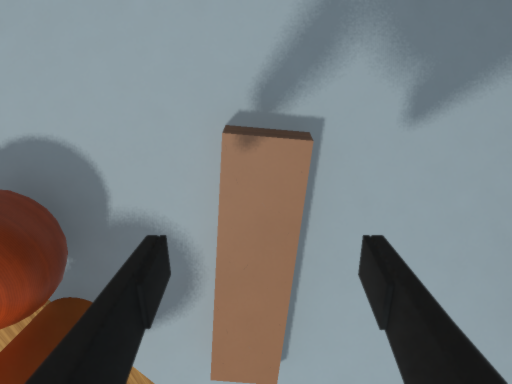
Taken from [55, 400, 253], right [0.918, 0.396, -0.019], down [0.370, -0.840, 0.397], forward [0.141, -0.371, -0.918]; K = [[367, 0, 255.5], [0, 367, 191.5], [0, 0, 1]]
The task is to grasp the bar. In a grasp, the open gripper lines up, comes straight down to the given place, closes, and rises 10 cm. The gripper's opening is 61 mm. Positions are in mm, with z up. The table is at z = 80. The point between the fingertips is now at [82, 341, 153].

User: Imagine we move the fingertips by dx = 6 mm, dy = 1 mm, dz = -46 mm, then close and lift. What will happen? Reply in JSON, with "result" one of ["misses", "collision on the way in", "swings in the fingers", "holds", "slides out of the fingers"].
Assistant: {"result": "misses"}
